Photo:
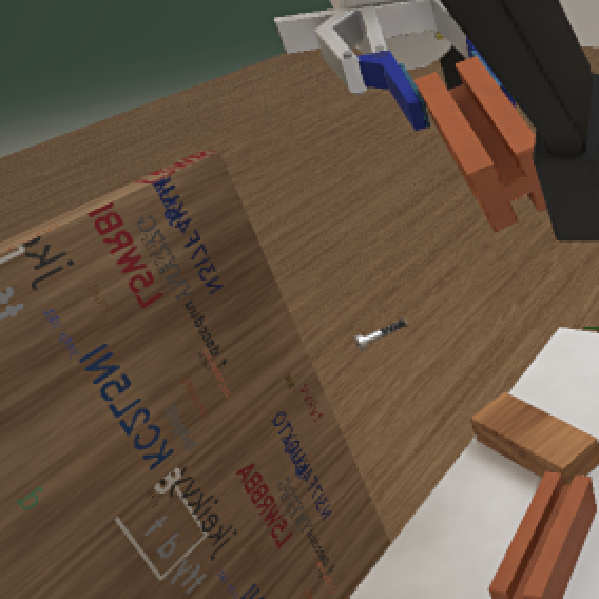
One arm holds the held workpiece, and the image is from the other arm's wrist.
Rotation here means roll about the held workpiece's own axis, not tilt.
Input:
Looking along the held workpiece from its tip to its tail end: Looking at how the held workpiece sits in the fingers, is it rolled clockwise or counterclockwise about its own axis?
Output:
Counterclockwise
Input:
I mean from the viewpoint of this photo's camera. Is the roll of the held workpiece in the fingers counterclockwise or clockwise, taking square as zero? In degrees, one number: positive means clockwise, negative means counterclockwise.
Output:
-11.4
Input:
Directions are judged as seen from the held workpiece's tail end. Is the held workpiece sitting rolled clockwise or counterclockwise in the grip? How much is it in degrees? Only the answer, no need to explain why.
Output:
Clockwise, 11.4°
